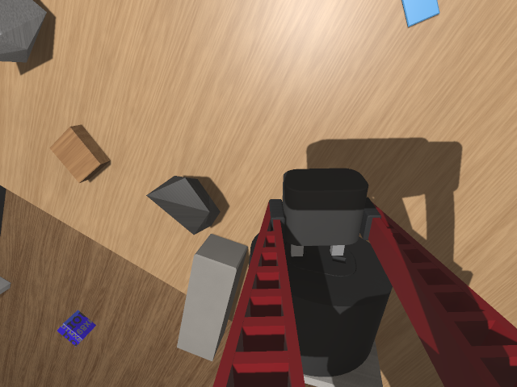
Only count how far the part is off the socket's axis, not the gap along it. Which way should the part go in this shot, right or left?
It should go right.
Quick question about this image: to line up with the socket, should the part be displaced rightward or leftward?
It should be displaced rightward.
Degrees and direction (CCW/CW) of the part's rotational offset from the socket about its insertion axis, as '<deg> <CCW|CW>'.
14 CCW
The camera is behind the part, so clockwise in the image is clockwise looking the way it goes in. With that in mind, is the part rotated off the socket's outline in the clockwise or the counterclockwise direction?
It's rotated off in the counterclockwise direction.
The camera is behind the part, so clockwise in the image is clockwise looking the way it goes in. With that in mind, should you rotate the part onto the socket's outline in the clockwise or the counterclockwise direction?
Rotate it in the clockwise direction.
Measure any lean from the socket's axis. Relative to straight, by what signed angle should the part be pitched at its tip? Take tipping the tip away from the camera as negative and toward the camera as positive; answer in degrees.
+8°
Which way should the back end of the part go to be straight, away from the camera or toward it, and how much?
Away from the camera, 8 degrees.
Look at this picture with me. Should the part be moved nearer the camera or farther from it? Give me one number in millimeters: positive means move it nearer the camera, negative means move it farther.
-2.6 mm
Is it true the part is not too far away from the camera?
Yes
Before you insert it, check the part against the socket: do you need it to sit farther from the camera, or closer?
Farther
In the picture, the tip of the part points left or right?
right
